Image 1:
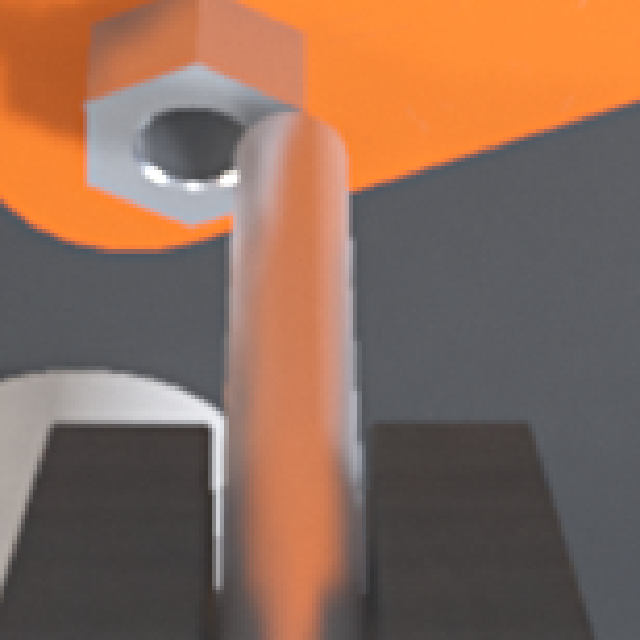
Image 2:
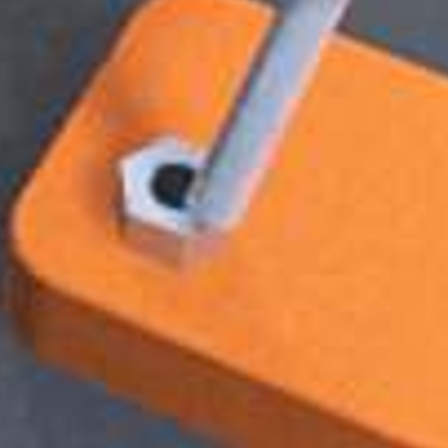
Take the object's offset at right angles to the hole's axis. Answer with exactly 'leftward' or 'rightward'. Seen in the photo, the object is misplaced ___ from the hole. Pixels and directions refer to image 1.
rightward
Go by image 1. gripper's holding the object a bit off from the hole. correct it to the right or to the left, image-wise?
to the left
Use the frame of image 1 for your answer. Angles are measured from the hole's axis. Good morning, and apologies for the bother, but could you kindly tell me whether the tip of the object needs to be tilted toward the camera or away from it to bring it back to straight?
Toward
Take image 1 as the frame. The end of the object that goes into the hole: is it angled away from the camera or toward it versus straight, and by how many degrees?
Away from the camera, 21°
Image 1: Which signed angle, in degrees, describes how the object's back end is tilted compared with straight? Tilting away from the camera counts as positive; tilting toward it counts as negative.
-21°
